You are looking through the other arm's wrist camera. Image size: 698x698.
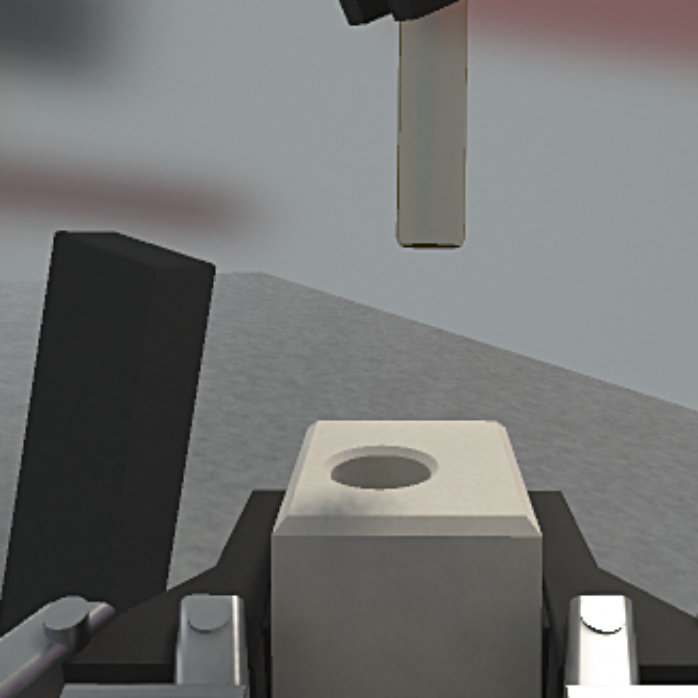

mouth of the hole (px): (380, 466)
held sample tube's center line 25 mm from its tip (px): (433, 50)
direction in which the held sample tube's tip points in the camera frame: [-0.01, 1.00, 0.00]
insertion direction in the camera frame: [0.00, 1.00, 0.04]
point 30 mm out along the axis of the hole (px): (380, 228)
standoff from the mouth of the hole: 27.5 mm
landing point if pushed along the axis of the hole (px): (429, 458)
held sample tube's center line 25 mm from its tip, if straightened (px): (430, 49)

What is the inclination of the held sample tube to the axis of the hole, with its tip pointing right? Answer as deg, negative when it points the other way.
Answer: -1

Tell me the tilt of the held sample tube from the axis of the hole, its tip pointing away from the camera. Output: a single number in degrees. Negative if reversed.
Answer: -2

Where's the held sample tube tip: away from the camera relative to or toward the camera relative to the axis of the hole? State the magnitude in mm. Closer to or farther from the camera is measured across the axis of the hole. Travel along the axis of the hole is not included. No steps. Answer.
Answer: away, 2.5 mm

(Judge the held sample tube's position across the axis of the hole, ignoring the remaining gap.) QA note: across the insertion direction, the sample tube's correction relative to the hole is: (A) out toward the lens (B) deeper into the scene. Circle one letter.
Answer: A
